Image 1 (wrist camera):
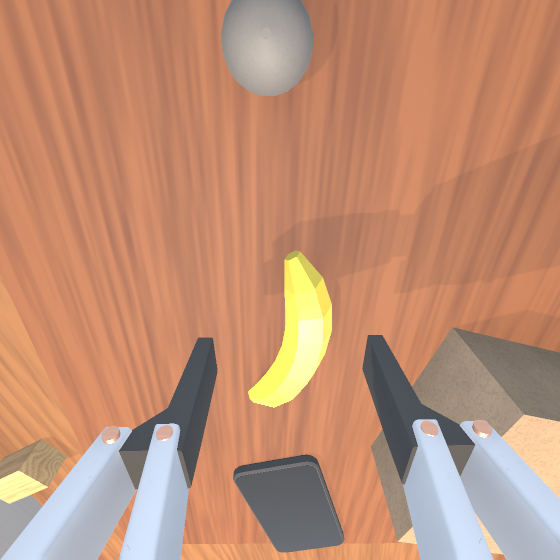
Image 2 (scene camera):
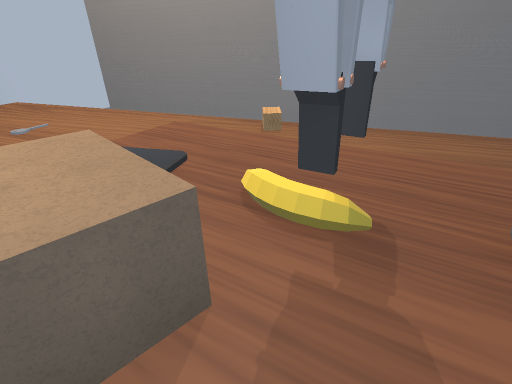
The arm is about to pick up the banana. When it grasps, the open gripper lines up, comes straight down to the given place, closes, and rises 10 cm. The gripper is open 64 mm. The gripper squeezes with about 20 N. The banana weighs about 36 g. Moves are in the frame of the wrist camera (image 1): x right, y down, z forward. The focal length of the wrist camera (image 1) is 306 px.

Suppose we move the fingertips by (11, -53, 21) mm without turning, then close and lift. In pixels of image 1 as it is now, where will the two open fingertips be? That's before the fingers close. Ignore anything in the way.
(245, 238) and (374, 237)

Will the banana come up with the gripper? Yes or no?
No
